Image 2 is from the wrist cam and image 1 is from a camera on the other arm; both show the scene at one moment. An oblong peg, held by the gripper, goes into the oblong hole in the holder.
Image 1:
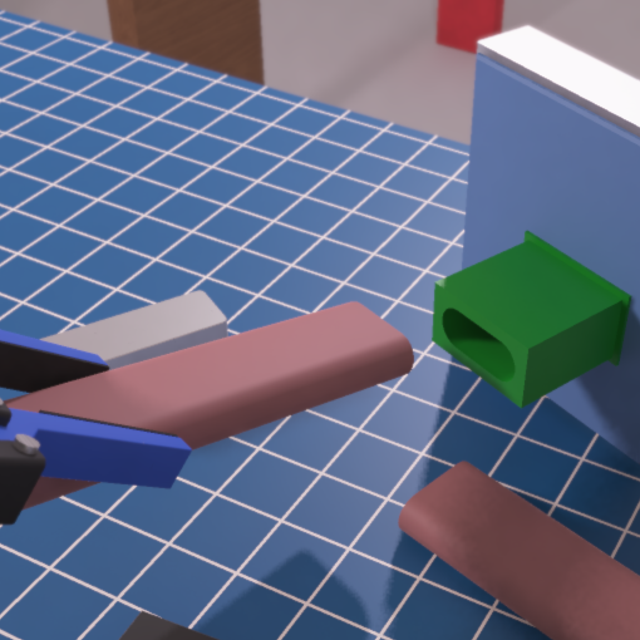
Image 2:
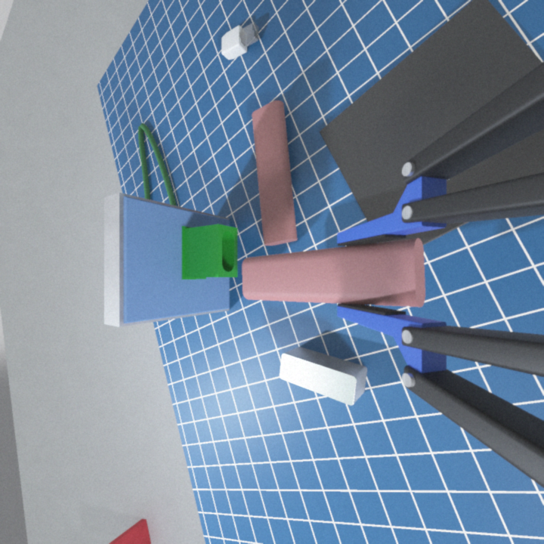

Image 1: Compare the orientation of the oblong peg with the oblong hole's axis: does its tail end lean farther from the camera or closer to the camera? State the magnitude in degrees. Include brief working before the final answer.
If it were straight, the oblong peg would be seen about 60° from end-on
It's seen about 52° from end-on
Its tail end leans 60 - 52 = 8° closer to the camera, so its tip points farther from the camera
So: Closer, 8 deg
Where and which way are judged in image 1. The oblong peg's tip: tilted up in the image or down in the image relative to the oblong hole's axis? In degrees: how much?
Down, 6 deg
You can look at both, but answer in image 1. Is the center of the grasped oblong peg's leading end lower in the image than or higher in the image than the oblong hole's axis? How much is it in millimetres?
Higher, 13.9 mm
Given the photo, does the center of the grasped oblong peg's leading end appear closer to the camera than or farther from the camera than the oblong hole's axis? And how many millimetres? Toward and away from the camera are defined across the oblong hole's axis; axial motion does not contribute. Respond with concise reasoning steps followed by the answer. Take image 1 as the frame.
Image 1: tip at [378, 338], oblong hole at [477, 344]
Image 2: tip at [249, 278], oblong hole at [228, 251]
Let g be the gap along the axis, d the offset away from image 1's camera, and s the offset downward in image 1
s ≈ -13.9 mm
In image 1 it looks 24.3 mm out along the axis: 0.83 g + 0.56 d + 0.01 s = 24.3
In image 2 it looks 20.2 mm across the axis (down is positive): 0.77 d - 0.64 s = 20.2
Solving: g = 19.5 mm, d = 14.7 mm
So: Farther, 14.7 mm
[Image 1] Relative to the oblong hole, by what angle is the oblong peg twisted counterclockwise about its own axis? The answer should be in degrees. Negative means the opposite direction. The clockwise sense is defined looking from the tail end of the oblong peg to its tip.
0
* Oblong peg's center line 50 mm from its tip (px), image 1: [229, 385]
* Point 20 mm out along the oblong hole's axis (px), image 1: [423, 371]
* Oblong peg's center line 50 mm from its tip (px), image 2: [304, 276]
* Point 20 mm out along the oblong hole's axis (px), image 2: [248, 250]
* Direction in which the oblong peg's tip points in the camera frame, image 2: [-0.71, 0.03, 0.70]
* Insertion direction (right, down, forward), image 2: [-0.83, 0.00, 0.56]
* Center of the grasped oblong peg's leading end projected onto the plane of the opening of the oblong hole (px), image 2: [229, 278]
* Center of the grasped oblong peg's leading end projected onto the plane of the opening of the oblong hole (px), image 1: [431, 313]
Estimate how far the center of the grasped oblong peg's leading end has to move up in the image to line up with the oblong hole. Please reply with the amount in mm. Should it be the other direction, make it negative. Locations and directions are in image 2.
20.2
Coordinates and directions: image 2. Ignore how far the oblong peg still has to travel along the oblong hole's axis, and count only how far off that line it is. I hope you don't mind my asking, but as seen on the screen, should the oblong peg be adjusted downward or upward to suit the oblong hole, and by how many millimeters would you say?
Upward, 20.2 mm
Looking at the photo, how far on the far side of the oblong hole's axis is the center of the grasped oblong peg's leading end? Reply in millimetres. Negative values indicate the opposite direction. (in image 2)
0.0
